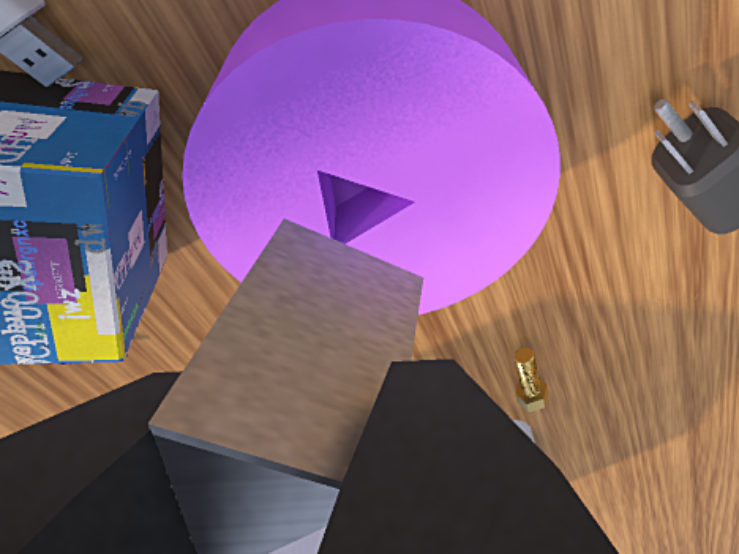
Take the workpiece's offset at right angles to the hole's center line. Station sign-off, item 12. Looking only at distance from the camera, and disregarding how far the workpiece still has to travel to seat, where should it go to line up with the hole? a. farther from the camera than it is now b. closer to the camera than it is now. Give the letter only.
a
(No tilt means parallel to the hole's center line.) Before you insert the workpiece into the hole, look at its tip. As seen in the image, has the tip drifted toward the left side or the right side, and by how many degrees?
The right side, 11 degrees
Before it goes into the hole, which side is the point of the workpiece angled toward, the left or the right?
It's angled toward the right.
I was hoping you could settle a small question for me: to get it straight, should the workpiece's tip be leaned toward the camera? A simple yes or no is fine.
Yes
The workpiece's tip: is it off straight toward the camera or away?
Away, by 8°.
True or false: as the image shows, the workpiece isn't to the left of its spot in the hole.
False
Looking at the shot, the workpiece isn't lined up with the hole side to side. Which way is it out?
Left
